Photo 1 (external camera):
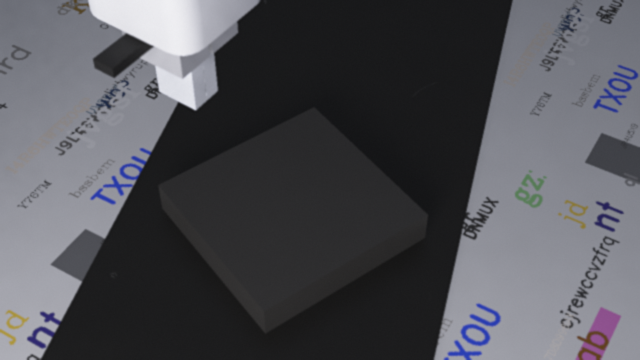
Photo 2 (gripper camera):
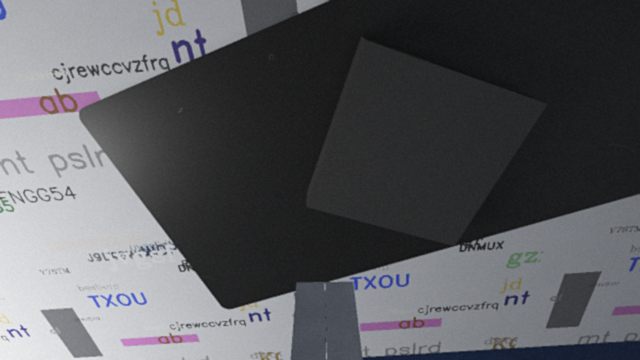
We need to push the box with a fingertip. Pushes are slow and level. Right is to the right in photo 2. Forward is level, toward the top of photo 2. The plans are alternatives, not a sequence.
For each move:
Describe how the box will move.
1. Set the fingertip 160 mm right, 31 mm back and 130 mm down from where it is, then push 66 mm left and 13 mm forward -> It slides along with almost no turn.
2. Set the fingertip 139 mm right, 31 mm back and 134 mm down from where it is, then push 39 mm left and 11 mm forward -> It slides along with almost no turn.
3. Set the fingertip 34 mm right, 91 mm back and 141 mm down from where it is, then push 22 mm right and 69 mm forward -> It slides along with almost no turn.
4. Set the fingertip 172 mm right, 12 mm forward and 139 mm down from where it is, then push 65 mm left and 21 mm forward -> It slides, and turns counterclockwise by about 15° (seen from above).
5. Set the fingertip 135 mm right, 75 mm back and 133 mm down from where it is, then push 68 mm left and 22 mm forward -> It slides, and turns clockwise by about 20° (seen from above).
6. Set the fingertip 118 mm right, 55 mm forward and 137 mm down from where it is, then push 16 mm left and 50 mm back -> It slides, and turns clockwise by about 15° (seen from above).
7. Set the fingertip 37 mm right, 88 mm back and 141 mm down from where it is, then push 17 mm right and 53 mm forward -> It slides along with almost no turn.
